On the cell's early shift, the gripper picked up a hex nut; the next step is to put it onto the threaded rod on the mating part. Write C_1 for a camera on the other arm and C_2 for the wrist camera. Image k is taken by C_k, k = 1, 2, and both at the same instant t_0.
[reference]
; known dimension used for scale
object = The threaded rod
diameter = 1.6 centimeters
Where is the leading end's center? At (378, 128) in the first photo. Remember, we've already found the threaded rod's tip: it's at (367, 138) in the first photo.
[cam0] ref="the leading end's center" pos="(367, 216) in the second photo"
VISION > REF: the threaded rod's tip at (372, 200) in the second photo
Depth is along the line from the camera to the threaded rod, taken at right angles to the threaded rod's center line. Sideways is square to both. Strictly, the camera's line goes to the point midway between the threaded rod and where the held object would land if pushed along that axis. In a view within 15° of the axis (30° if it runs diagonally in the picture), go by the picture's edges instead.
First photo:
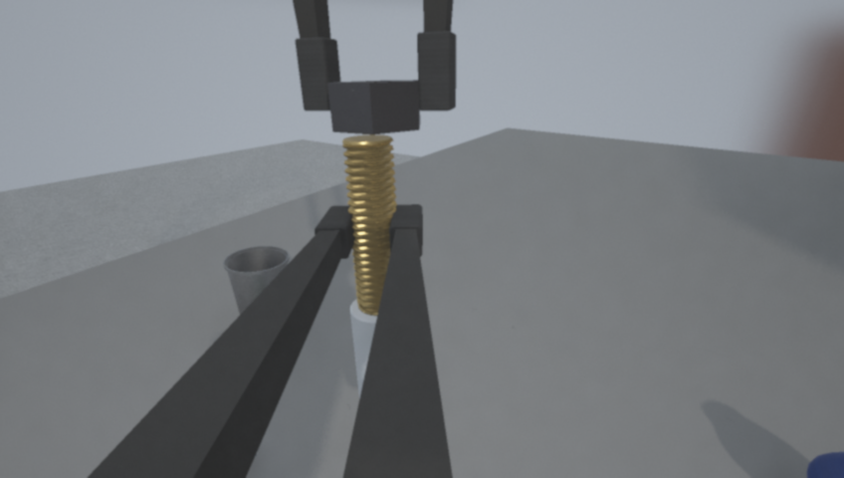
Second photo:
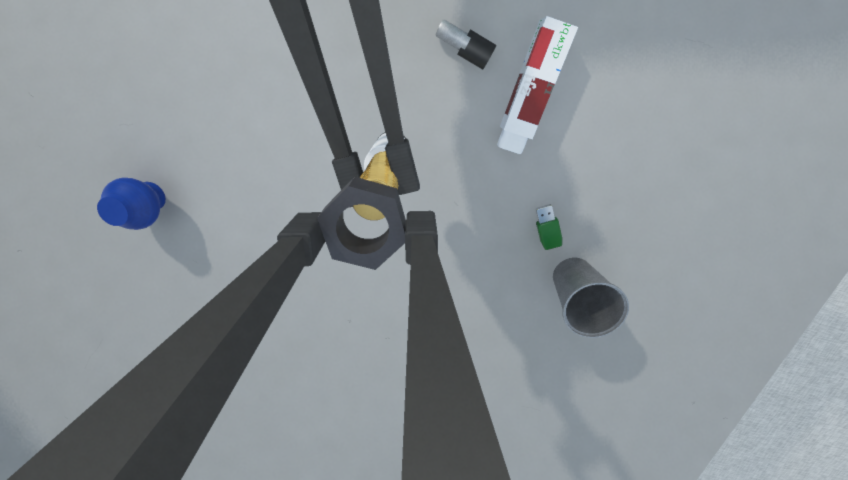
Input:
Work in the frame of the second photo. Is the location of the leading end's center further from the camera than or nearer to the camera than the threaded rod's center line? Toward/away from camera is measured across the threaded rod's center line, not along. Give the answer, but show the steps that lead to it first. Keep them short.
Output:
The second photo: leading end at (367, 216), threaded rod at (372, 200)
The first photo: leading end at (378, 128), threaded rod at (367, 138)
Let g be the gap along the axis, d the offset away from the second photo's camera, and s the offset to the right in the second photo
s ≈ 0.2 mm
In the second photo it looks 5.9 mm out along the axis: 0.3 g + 0.95 d = 5.9
In the first photo it looks 2.9 mm out along the axis: 0.99 g + 0.1 d + 0.1 s = 2.9
Solving: g = 2.4 mm, d = 5.5 mm
Answer: Further
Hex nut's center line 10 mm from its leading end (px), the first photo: (376, 94)
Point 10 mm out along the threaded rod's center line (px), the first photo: (365, 103)
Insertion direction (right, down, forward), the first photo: [0.02, 0.93, 0.37]
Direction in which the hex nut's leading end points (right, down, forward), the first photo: [0.02, 0.93, 0.37]
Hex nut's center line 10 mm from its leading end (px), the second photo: (363, 226)
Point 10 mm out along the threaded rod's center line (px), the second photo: (369, 209)
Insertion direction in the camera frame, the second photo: [-0.01, -0.35, 0.94]
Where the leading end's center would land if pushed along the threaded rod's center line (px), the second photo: (368, 214)
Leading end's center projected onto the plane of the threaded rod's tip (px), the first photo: (379, 135)
